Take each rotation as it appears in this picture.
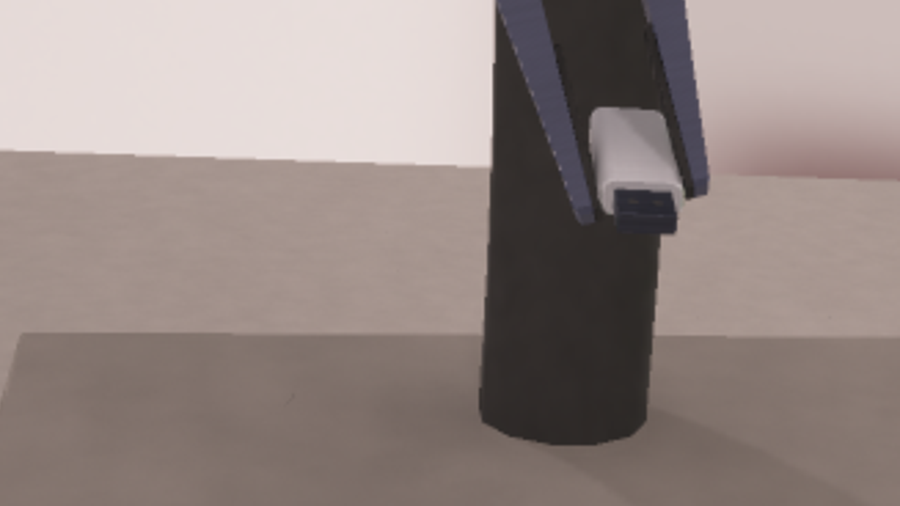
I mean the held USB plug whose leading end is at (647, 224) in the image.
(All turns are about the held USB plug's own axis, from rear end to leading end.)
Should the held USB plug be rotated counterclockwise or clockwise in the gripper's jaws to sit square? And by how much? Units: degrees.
Counterclockwise, 17°
